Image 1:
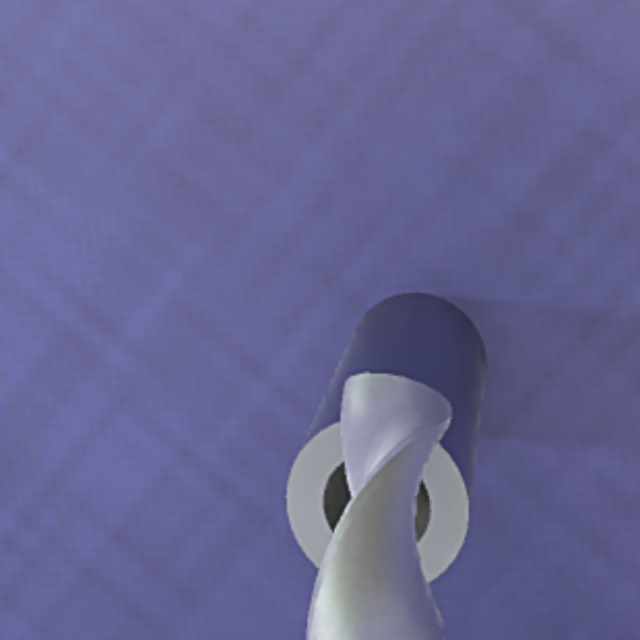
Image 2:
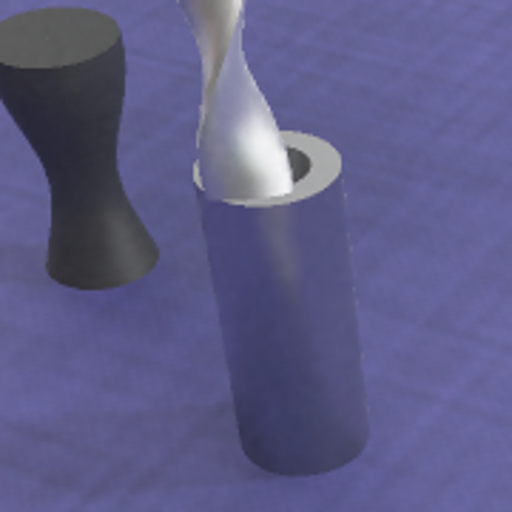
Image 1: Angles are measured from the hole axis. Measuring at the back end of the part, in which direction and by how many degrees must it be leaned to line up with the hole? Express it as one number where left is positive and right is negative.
+7°
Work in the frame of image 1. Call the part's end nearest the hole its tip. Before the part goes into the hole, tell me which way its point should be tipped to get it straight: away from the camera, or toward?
Away
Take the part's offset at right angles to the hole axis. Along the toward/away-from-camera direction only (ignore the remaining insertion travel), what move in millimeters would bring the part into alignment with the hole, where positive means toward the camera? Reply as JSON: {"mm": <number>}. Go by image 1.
{"mm": -15.2}
